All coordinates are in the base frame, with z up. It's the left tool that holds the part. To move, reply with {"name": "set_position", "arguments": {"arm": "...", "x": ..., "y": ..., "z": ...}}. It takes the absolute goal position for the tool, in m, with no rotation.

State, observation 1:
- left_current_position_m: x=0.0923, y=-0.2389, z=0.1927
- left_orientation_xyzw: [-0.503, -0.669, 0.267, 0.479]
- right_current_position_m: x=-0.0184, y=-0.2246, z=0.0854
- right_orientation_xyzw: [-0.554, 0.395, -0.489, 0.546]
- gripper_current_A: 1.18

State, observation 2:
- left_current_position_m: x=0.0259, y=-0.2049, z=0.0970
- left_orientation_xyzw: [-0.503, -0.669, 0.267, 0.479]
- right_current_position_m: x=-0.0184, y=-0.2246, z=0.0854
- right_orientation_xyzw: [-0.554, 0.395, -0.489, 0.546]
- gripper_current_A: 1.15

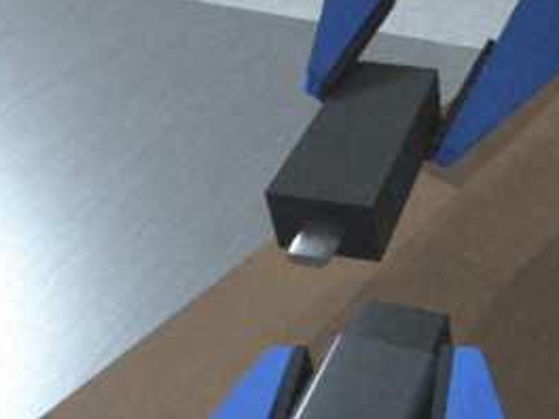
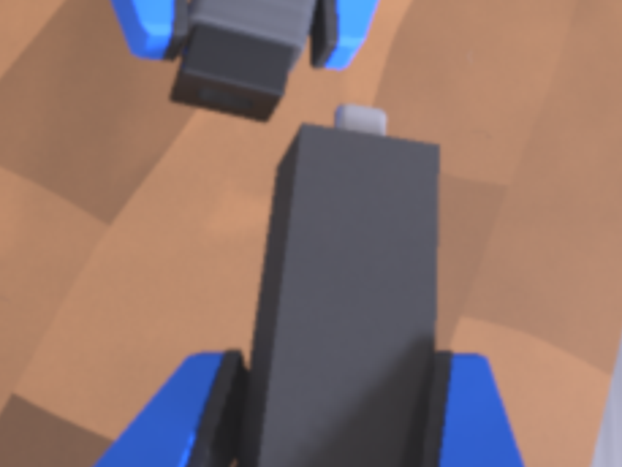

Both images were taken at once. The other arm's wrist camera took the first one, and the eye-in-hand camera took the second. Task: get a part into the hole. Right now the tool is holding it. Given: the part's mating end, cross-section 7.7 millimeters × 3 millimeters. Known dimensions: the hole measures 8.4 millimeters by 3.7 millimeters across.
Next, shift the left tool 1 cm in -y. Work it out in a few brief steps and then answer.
Now at x=0.0259, y=-0.2049, z=0.0970
Move by x=0.0000, y=-0.0100, z=0.0000
x: 0.0259 + 0.0000 = 0.0259
y: -0.2049 - 0.0100 = -0.2149
z: 0.0970 + 0.0000 = 0.0970
Answer: {"name": "set_position", "arguments": {"arm": "left", "x": 0.0259, "y": -0.2149, "z": 0.0970}}
